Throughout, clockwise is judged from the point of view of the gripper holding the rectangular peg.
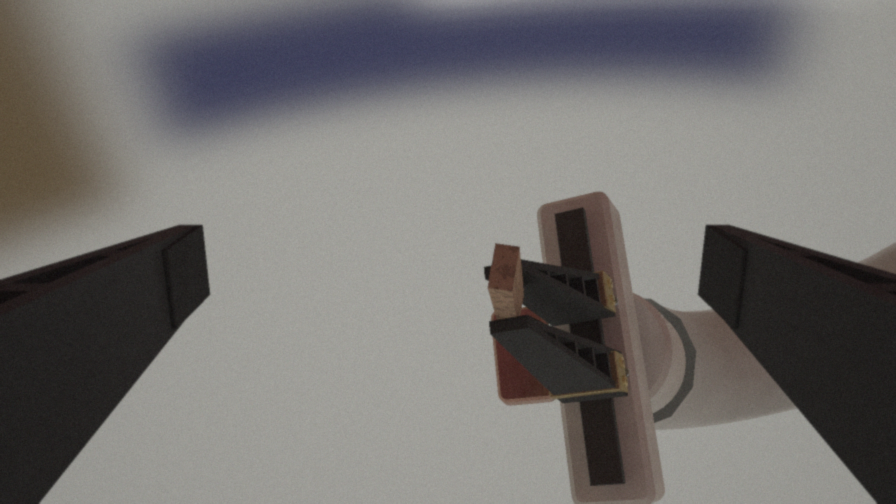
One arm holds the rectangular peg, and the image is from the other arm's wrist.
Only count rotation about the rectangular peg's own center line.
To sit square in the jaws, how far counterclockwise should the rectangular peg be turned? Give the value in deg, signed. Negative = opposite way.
-15

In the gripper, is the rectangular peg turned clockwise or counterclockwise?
counterclockwise
